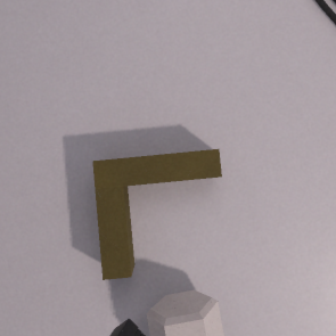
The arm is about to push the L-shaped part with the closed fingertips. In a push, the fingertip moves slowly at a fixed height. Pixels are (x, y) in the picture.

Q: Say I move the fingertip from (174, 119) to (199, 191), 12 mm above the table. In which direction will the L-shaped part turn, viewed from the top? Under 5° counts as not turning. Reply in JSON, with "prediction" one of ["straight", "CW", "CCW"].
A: {"prediction": "CW"}
